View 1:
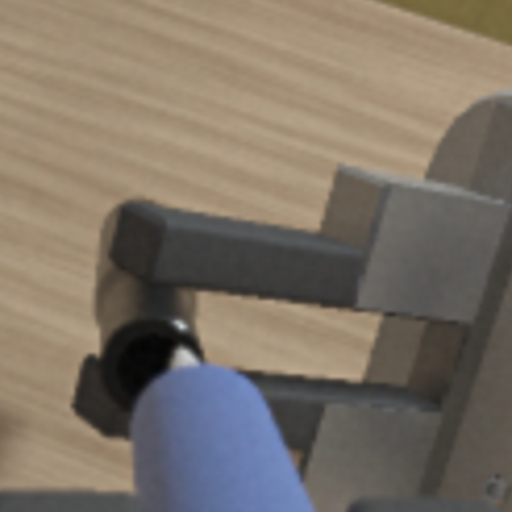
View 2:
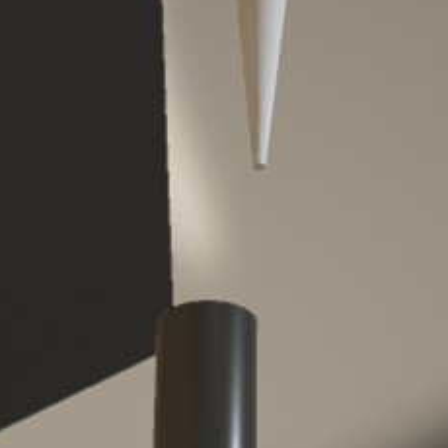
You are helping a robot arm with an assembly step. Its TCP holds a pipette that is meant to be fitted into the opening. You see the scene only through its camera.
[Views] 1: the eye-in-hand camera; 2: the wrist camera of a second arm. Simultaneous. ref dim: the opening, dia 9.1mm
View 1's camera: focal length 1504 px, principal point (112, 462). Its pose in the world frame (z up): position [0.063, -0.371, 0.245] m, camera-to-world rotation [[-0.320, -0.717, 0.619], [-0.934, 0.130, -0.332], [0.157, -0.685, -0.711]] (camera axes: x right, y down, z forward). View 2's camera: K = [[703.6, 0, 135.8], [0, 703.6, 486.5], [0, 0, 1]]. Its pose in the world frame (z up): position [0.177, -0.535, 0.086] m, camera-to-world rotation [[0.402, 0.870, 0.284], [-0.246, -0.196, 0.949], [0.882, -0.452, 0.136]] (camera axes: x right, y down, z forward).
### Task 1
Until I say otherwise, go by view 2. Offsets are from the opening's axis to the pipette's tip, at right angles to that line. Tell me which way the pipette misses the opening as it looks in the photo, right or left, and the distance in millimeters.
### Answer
Right, 7.0 millimeters
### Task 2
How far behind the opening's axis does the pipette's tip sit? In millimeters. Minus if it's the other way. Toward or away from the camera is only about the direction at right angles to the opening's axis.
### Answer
-0.3
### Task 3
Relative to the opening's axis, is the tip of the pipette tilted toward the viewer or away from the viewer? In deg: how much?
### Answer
0 degrees
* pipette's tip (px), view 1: (182, 355)
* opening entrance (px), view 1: (152, 368)
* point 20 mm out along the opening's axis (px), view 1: (155, 405)
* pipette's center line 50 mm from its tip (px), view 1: (212, 478)
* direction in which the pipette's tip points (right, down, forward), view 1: [0.00, -0.26, 0.96]
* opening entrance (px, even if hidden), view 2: (206, 321)
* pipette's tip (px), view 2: (259, 166)
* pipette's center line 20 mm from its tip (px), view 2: (260, 43)
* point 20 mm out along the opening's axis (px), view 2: (209, 189)
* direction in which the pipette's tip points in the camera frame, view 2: [-0.04, 0.98, -0.18]
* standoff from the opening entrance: 23.0 mm
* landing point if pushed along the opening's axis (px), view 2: (258, 319)
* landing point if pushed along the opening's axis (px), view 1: (174, 319)
